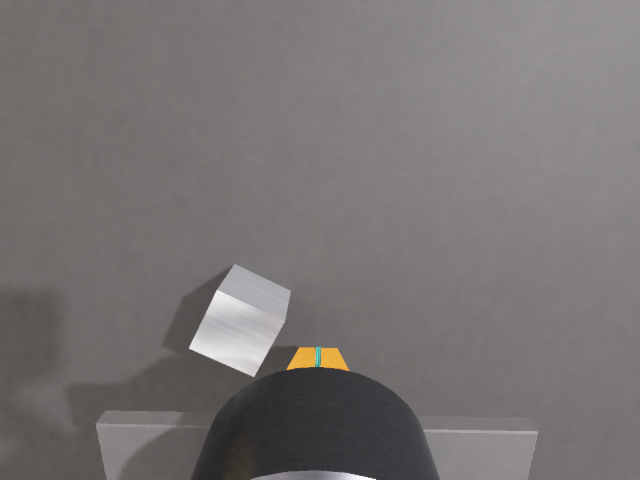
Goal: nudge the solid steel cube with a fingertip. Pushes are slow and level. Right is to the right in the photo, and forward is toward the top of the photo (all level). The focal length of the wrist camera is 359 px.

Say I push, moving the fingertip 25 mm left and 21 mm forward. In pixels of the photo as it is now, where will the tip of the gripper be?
(258, 309)

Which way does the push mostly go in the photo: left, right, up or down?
left

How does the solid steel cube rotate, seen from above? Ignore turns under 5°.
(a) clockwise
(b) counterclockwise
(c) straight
b

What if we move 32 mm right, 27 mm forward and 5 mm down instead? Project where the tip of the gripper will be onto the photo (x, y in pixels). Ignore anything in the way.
(394, 289)
